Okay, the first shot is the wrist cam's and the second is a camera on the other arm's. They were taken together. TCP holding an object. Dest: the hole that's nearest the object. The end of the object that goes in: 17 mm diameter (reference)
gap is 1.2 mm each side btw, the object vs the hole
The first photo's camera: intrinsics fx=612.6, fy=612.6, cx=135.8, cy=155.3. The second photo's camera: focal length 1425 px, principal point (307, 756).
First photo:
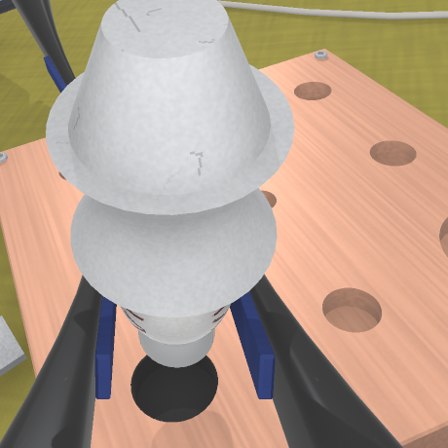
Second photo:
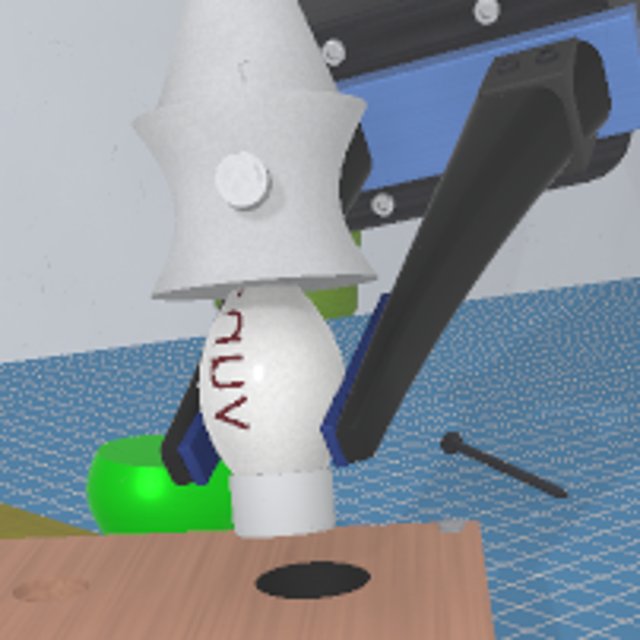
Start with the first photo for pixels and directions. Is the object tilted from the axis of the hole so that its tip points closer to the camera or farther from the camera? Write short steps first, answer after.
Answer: Tip at (176, 333)
50 mm back along its center line: (170, 184)
If it were straight, that would be at (140, 153)
The difference has a component of 31.6 px closer to the camera
At about 3.46 px/mm, that's 31.6 / 3.46 = 9.1 mm
Its rear end leans asin(9.1 / 50) = 10° that way, so its tip points farther from the camera
So: farther
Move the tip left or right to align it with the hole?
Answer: left
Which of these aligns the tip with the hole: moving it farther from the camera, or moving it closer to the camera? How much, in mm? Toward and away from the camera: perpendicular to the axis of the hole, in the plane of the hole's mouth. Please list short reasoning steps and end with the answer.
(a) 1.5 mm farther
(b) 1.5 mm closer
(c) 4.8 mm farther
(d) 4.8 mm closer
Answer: The first photo: tip at (176, 333), hole at (174, 381)
The second photo: tip at (285, 531), hole at (312, 579)
Let g be the gap along the axis, d the offset away from the first photo's camera, and s the offset to the right in the first photo
s ≈ 2.7 mm
In the first photo it looks 9.7 mm out along the axis: 0.57 g + 0.82 d - 0.01 s = 9.7
In the second photo it looks 8.4 mm out along the axis: 0.95 g - 0.31 d + 0.09 s = 8.4
Solving: g = 10.2 mm, d = 4.8 mm
So: d
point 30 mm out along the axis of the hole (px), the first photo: (154, 291)
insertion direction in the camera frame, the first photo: [0.16, 0.80, 0.57]
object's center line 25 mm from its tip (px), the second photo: (272, 377)
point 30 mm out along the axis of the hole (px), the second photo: (301, 405)
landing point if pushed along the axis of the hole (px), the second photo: (289, 588)
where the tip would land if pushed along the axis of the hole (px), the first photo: (181, 360)
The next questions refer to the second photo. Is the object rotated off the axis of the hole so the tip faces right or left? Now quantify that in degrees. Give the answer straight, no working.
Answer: 1 degree right
